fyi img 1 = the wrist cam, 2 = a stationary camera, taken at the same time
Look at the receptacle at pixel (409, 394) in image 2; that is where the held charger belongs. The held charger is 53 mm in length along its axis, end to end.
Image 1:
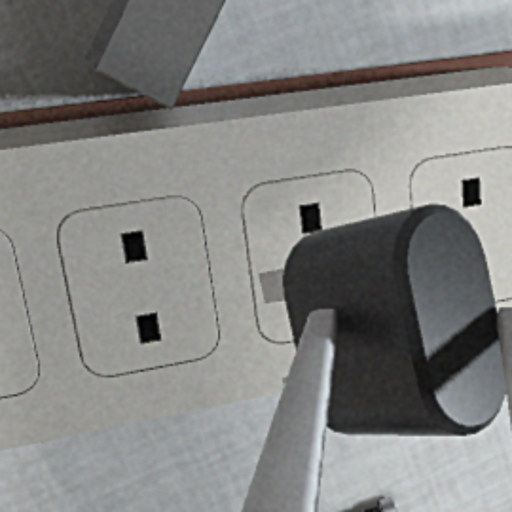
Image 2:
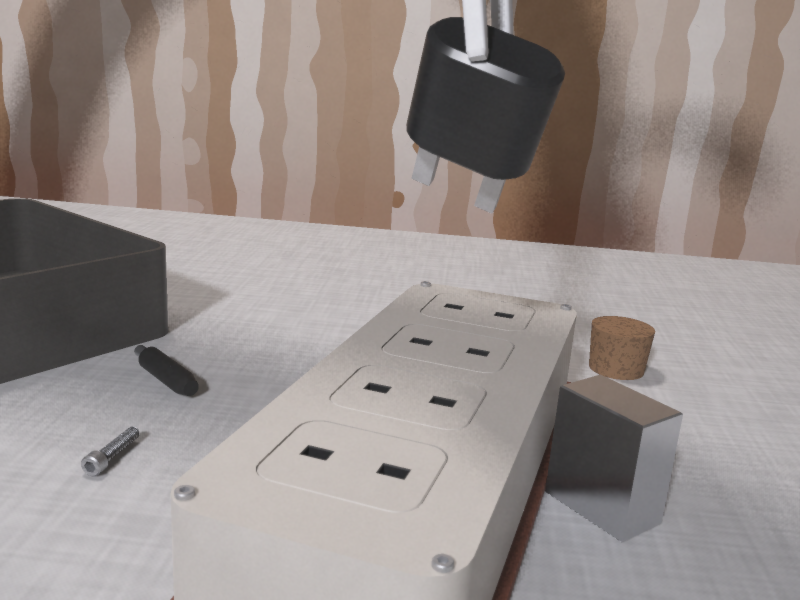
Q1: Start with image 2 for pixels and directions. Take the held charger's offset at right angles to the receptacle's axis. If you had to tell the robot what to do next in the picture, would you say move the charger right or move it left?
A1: I'd say move it left.

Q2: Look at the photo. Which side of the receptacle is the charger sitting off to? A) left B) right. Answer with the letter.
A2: B

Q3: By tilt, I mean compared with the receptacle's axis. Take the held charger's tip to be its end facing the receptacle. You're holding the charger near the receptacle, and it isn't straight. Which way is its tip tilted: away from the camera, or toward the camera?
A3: away

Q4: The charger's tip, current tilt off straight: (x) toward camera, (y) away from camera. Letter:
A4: y

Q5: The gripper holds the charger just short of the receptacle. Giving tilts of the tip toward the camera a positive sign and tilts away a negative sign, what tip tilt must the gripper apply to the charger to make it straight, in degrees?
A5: +29°

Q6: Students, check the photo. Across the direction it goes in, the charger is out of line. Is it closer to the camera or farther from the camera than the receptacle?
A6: Farther

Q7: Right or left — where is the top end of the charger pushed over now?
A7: It is pushed over to the right.

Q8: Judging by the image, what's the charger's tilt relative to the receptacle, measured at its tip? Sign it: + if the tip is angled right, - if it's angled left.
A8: -9°
